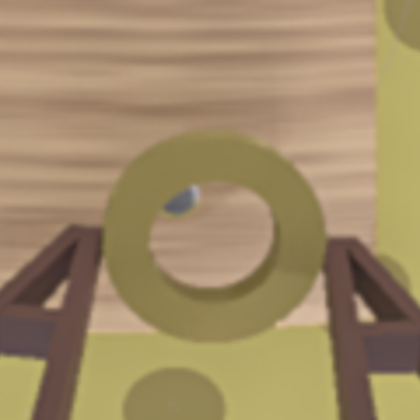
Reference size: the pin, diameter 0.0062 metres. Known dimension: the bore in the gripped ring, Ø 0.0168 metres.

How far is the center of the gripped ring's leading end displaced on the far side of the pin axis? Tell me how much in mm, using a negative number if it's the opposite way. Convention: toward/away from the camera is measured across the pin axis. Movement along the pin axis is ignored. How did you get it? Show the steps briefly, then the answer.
Leading end at (210, 230), pin at (176, 198)
Gap along the axis ≈ 0.9 mm
Pushed straight on, it lands at (210, 228)
Its miss has a component of 39.0 px to the far side
Scale that way ≈ 6.99 px/mm
Offset = 39.0 / 6.99 = 5.6 mm
Answer: 5.6
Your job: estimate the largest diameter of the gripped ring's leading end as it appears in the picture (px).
215 px
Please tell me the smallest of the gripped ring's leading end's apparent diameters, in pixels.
196 px
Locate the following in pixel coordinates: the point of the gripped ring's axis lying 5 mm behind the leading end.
(214, 240)
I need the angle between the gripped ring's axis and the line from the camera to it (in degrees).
17°
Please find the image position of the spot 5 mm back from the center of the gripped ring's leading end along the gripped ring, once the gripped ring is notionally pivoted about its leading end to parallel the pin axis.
(214, 240)
